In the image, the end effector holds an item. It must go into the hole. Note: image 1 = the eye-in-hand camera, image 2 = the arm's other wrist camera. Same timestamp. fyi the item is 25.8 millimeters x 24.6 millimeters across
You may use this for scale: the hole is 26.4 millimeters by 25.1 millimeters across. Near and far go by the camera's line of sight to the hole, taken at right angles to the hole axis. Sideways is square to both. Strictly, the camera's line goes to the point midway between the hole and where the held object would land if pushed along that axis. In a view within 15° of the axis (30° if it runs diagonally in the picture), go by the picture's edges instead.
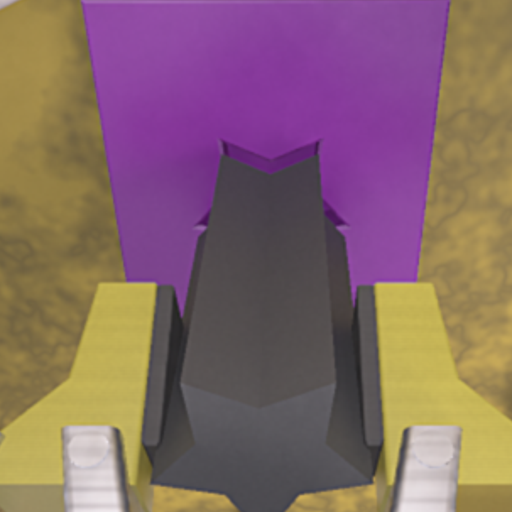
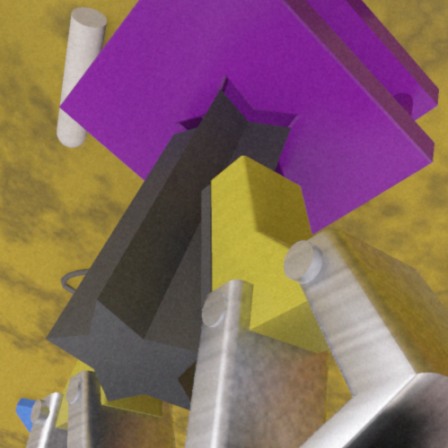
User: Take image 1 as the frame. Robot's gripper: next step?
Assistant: It's lined up and straight, so guide it straight in.
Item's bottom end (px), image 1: [271, 215]
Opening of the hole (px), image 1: [271, 204]
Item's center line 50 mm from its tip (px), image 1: [263, 408]
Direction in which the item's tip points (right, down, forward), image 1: [0.00, -0.63, 0.78]
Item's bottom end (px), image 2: [234, 148]
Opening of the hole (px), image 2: [238, 138]
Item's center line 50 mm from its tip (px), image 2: [149, 322]
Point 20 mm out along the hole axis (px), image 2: [212, 193]
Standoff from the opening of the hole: 3.9 mm
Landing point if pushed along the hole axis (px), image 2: [239, 138]
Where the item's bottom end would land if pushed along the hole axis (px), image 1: [271, 204]
